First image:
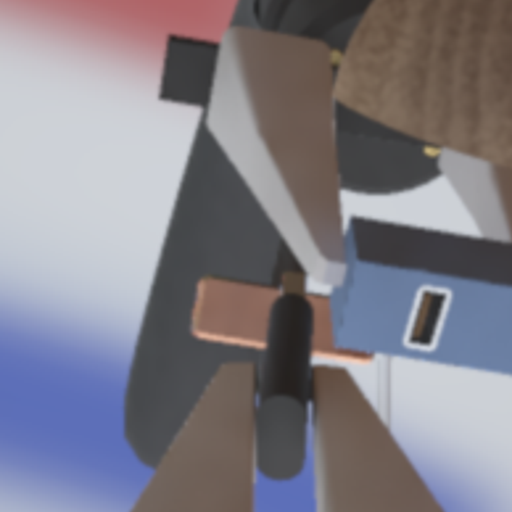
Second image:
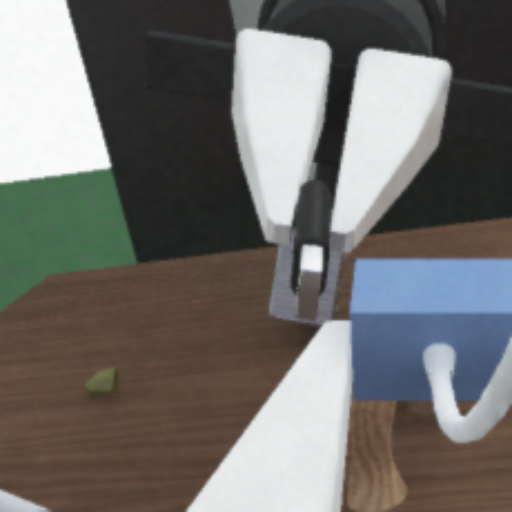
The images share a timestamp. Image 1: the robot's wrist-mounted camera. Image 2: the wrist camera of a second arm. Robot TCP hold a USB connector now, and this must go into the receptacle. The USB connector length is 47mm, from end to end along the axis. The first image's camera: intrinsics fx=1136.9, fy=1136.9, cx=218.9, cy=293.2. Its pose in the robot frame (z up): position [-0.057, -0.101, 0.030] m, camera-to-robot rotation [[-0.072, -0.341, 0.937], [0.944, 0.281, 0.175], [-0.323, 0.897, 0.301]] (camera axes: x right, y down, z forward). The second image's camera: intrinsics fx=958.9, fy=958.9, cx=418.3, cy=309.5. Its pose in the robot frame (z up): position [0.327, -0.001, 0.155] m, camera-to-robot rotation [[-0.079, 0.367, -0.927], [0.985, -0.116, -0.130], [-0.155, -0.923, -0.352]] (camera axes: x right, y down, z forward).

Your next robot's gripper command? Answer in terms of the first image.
Swing the USB connector's tail end 3 degrees to the right and 4 degrees away from the viewer, pivoting on its tip. Twist it 9 degrees clockwise, as seen from its tail end. Move the USB connector 24 mm to the right and 12 mm away from the viewer. Then push it straight in.
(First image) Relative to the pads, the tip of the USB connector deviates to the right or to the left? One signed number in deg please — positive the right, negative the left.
+4
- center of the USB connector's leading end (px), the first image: (294, 301)
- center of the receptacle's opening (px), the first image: (427, 318)
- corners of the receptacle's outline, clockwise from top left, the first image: (423, 289), (447, 293), (430, 346), (407, 342)
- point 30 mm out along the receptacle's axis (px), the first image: (448, 406)
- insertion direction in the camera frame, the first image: [0.04, -0.49, 0.87]
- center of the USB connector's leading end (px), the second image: (308, 295)
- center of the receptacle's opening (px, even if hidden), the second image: (437, 301)
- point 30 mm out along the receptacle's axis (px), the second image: (435, 233)
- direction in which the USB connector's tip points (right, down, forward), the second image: [0.08, 0.48, -0.87]
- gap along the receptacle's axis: 6 mm
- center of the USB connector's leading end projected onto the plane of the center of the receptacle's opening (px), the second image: (305, 311)
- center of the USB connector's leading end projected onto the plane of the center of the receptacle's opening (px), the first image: (293, 285)
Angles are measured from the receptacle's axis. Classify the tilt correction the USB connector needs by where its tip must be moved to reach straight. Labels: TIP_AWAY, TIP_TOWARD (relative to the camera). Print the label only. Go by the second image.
TIP_AWAY
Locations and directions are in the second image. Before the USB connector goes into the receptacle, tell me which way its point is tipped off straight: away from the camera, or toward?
Toward
